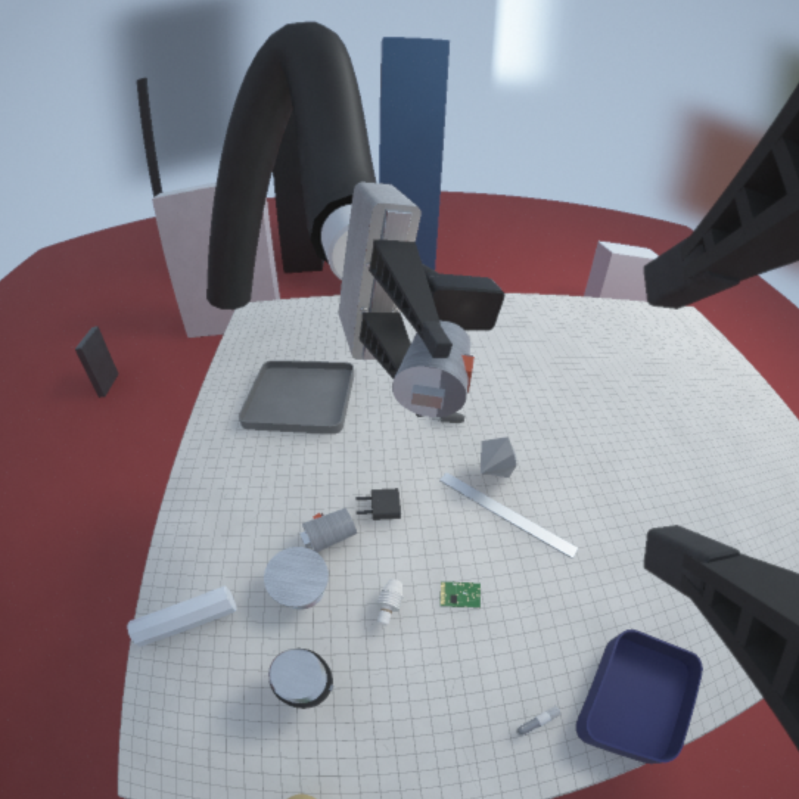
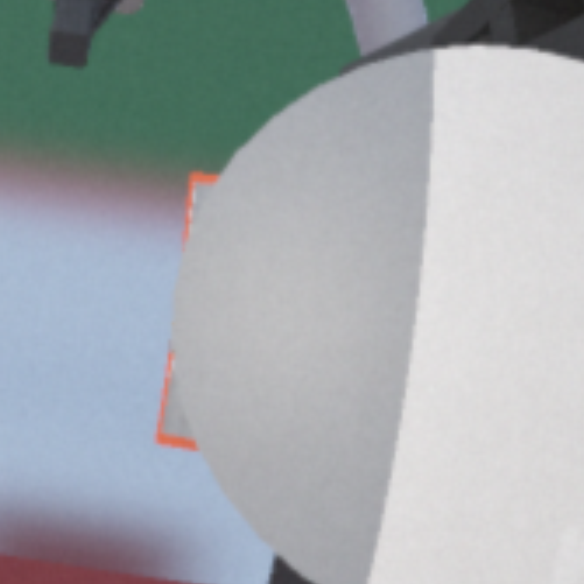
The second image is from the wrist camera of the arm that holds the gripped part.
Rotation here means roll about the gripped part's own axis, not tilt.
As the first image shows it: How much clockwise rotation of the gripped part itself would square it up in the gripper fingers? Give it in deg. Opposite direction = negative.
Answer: 8
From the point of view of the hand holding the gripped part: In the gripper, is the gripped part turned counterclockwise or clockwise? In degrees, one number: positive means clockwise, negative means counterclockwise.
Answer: 8
